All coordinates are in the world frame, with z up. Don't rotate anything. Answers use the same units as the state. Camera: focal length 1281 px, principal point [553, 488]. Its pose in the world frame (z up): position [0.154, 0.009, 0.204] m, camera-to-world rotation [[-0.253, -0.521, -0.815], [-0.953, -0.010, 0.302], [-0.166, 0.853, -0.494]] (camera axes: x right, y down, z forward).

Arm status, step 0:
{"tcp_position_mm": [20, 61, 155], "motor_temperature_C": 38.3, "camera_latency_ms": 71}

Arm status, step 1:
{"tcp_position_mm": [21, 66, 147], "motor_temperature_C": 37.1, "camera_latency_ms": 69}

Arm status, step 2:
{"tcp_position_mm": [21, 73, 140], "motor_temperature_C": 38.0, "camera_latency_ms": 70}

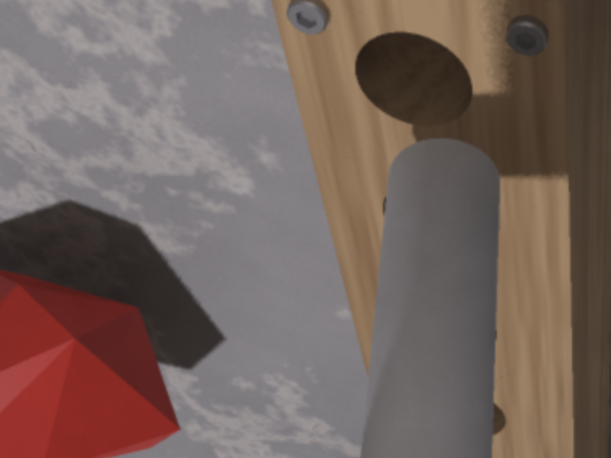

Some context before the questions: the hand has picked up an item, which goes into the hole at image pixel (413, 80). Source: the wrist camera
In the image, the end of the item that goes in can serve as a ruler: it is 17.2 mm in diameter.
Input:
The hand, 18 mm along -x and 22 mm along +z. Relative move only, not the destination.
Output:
[-18, 0, 22]
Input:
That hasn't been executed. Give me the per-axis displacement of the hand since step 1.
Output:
[0, 7, -7]
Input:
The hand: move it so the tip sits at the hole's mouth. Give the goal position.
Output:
[33, 76, 131]
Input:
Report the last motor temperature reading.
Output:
38.0 C
